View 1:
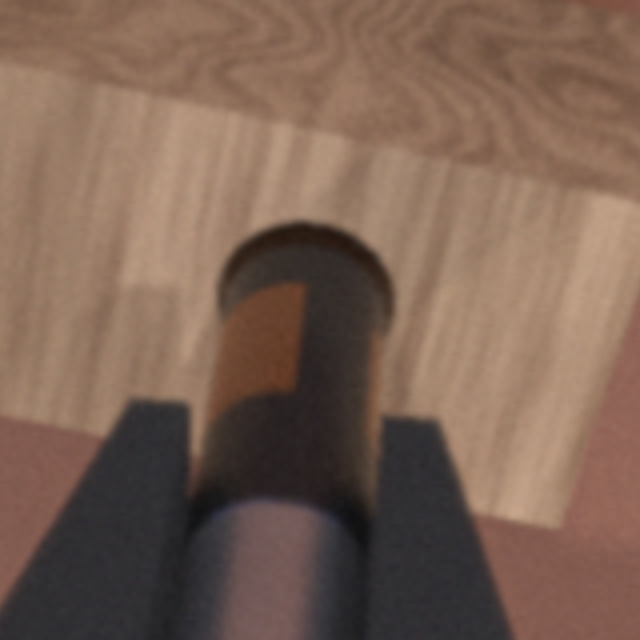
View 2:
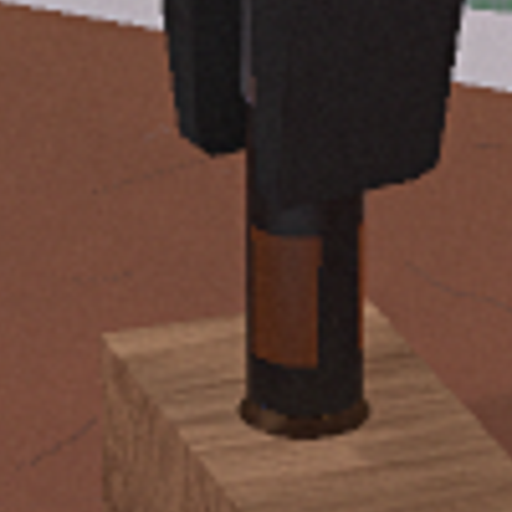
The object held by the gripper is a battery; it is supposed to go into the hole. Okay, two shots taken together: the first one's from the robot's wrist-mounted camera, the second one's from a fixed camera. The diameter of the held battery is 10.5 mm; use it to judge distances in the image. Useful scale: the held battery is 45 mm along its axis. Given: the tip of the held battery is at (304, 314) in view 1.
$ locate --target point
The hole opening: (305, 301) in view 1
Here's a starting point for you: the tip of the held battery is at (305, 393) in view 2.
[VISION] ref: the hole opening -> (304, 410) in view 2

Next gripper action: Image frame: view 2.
It's lined up and straight, so slide it straight in.
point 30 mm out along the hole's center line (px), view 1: (274, 577)
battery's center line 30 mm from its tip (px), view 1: (272, 592)
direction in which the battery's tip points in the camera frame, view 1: [0.04, -0.61, 0.79]
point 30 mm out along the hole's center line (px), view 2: (306, 98)
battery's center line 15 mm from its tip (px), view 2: (305, 240)
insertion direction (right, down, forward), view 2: [-0.03, 0.88, 0.48]
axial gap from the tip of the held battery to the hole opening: 1.6 mm
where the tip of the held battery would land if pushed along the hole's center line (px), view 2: (305, 410)
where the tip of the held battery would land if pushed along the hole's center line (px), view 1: (305, 301)
